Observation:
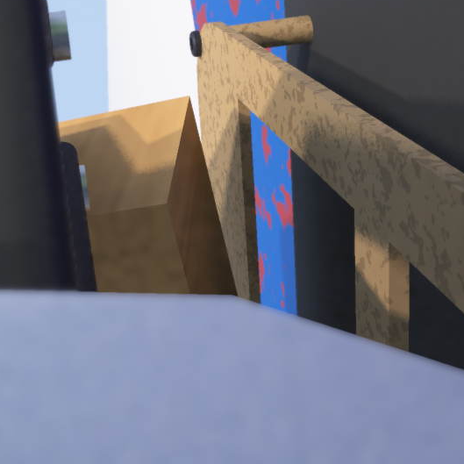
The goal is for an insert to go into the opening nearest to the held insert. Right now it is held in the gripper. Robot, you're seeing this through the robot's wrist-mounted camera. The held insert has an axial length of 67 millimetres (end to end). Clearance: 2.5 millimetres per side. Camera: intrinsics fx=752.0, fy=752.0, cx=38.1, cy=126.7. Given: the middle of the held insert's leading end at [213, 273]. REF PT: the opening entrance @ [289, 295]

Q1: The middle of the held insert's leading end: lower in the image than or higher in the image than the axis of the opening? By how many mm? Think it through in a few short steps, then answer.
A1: Tip at [213, 273], opening at [289, 295]
Gap along the axis ≈ 9.8 mm
Pushed straight in, it lands at [287, 264]
Its miss has a component of 31.5 px up in the image
Scale that way ≈ 7.77 px/mm
Offset = 31.5 / 7.77 = 4.1 mm
=> 4.1 mm higher

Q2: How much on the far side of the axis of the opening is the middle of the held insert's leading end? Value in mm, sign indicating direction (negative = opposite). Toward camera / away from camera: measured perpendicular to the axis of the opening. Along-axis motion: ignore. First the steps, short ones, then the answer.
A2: Tip at [213, 273], opening at [289, 295]
Gap along the axis ≈ 9.8 mm
Pushed straight in, it lands at [287, 264]
Its miss has a component of 3.7 px toward the camera
Scale that way ≈ 1.99 px/mm
Offset = 3.7 / 1.99 = 1.9 mm
=> -1.9

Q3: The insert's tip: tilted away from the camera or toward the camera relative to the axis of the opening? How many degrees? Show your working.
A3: If it were straight, the insert would be seen about 80° from end-on
It's seen about 98° from end-on
Its tail end leans 98 - 80 = 18° away from the camera, so its tip points toward the camera
=> 18 deg toward

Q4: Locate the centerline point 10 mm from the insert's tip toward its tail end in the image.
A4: [140, 282]

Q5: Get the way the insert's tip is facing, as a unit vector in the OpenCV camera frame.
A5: [0.93, -0.19, -0.32]

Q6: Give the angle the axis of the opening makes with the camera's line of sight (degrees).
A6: 75

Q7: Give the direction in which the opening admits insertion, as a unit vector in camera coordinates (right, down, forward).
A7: [0.99, -0.13, -0.03]

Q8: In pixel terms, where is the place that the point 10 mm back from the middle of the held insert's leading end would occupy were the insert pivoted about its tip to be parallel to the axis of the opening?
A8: [138, 282]

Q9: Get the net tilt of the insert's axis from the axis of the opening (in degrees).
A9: 17

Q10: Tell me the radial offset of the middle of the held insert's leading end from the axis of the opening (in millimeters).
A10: 4.5
